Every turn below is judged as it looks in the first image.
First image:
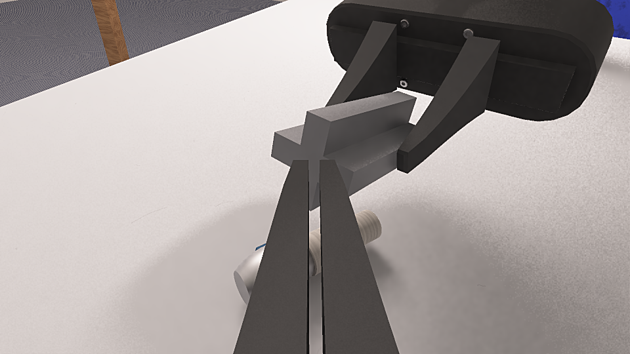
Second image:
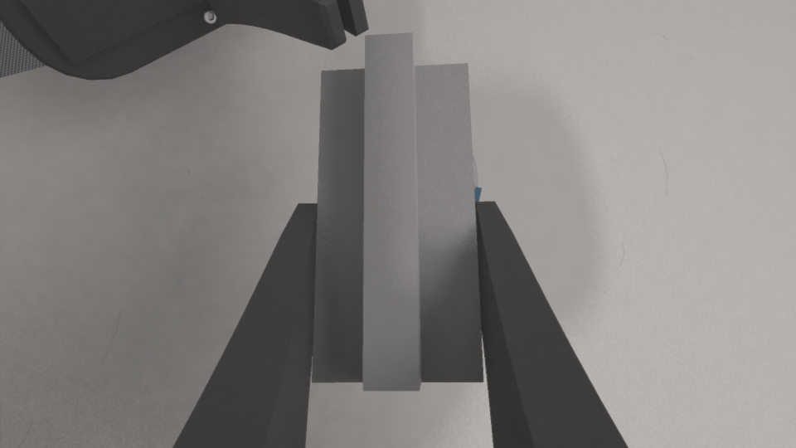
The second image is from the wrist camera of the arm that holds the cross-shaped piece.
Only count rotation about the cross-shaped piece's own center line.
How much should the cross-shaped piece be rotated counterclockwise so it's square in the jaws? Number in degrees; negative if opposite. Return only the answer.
4
